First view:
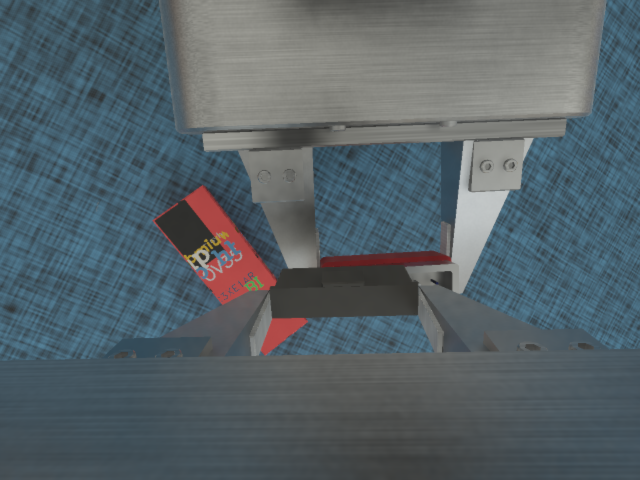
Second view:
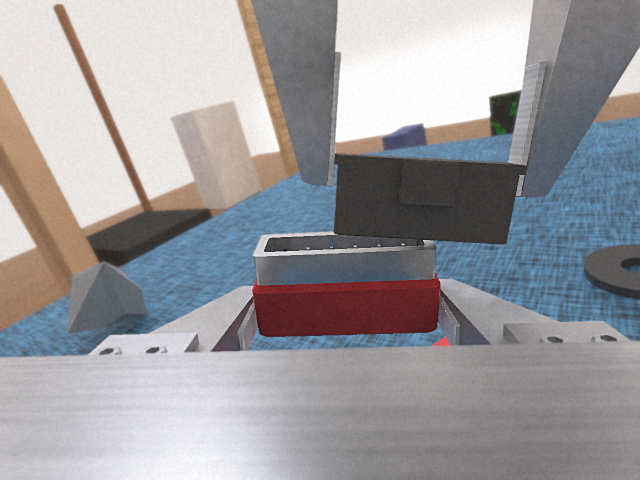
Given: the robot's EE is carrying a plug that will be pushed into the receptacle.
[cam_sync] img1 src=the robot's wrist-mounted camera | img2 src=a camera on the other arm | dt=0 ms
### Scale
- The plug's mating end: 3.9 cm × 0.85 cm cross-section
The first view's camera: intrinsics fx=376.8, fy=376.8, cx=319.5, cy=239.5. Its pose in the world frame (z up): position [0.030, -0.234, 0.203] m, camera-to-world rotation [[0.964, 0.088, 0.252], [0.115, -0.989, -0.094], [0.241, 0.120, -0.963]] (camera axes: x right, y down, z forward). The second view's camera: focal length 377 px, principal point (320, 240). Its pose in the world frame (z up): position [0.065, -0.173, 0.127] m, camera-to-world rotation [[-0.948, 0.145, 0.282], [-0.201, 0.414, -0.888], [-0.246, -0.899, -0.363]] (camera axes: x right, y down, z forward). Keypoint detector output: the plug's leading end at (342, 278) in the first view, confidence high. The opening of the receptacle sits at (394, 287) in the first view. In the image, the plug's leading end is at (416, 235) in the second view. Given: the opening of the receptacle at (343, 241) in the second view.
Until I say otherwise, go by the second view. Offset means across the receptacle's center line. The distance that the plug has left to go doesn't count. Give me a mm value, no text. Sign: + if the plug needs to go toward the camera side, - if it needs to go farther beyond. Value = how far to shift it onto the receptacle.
-3
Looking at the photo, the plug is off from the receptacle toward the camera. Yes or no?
Yes
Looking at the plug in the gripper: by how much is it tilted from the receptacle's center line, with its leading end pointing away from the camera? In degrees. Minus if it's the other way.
-10
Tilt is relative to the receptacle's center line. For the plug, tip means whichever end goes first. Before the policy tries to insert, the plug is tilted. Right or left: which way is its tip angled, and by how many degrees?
Left, 5 degrees
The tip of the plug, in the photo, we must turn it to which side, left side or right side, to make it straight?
right
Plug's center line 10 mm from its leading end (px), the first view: (343, 291)
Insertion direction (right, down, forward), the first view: [-0.06, -0.10, 0.99]
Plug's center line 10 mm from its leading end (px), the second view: (421, 193)
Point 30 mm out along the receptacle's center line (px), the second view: (337, 117)
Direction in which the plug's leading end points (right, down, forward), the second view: [-0.05, 0.96, 0.27]
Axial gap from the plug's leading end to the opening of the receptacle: 3 mm
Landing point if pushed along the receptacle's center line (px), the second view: (415, 246)
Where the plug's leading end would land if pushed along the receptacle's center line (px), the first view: (341, 277)
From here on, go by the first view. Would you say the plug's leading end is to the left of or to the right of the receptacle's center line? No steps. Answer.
Left
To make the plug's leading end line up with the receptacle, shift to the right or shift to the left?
Right
